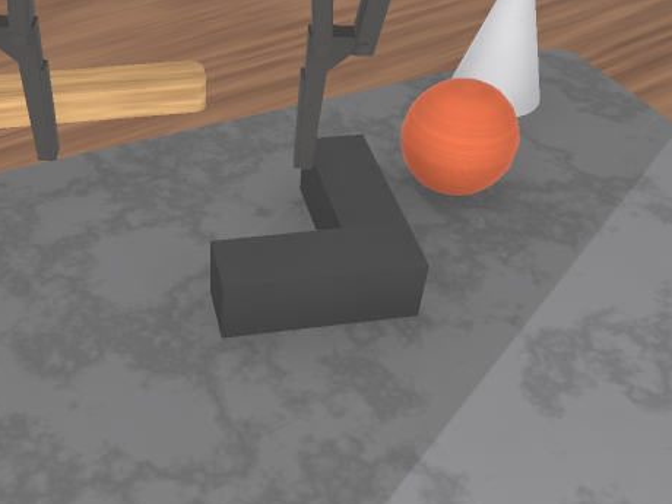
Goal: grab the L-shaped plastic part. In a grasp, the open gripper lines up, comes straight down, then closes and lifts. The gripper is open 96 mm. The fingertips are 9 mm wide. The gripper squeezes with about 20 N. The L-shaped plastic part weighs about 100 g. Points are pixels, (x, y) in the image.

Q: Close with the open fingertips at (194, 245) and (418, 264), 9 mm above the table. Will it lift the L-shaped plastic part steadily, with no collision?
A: Yes.
